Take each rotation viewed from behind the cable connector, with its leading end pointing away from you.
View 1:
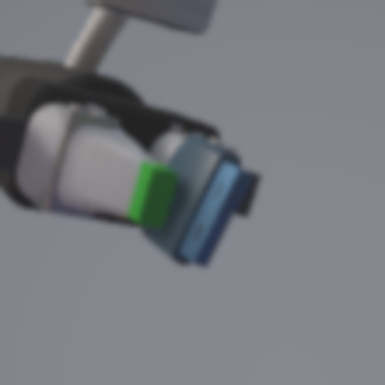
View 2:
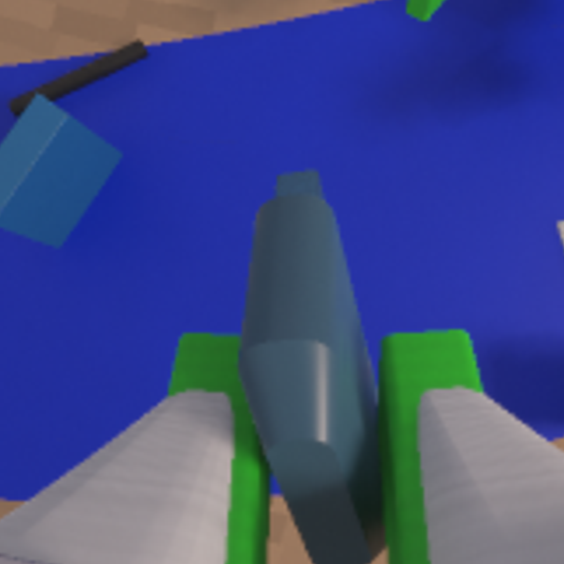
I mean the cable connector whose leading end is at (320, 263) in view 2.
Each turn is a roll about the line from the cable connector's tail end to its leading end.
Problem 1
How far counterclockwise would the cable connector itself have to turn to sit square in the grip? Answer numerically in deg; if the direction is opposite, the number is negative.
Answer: -10.3
